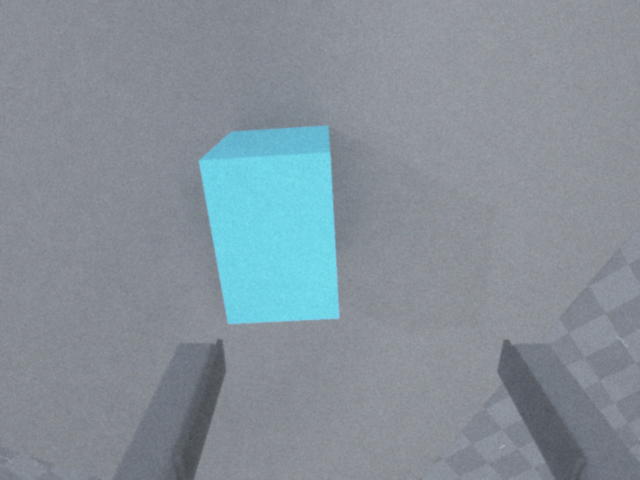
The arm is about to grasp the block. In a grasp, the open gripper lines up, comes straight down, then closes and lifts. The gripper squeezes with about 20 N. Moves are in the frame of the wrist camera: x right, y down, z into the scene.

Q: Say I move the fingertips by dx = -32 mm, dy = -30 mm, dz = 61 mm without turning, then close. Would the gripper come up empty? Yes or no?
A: No
